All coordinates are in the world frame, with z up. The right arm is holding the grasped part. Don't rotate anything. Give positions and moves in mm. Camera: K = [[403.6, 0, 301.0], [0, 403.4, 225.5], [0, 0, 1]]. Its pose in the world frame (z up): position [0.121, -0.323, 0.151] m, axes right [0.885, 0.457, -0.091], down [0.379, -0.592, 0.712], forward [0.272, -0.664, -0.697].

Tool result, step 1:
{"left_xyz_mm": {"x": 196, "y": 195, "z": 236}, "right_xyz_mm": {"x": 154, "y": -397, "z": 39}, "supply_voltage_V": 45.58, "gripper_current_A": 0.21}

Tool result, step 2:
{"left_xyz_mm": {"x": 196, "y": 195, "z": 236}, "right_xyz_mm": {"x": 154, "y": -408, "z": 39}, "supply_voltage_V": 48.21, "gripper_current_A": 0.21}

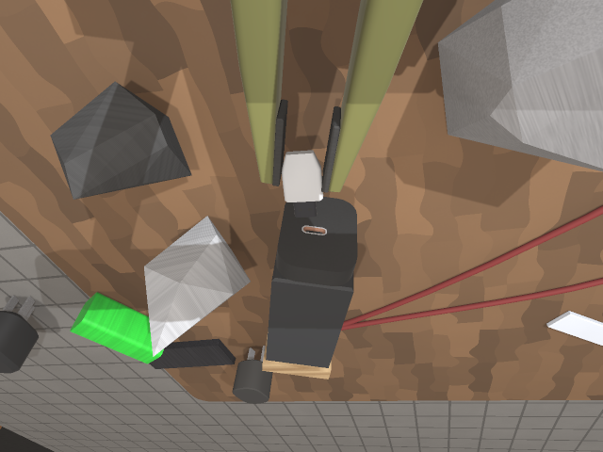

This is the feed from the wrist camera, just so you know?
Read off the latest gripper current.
0.21 A

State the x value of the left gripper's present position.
196

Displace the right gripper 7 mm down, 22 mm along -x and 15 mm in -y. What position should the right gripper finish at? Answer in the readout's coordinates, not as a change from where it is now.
{"x": 132, "y": -423, "z": 32}
